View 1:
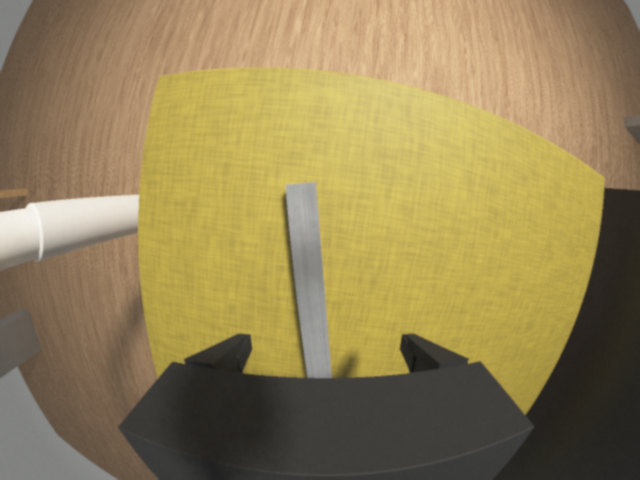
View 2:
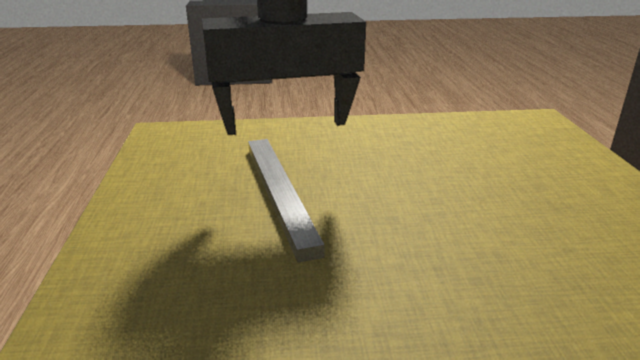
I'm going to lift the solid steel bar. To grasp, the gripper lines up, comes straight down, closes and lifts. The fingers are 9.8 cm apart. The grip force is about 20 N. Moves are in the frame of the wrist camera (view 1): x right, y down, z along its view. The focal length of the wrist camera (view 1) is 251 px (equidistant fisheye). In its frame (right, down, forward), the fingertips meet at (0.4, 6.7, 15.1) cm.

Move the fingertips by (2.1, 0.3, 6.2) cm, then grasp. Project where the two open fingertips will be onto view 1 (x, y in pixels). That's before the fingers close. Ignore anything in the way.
(293, 318) and (401, 316)

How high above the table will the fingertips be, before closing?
0.7 cm

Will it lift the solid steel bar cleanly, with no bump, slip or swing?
Yes.
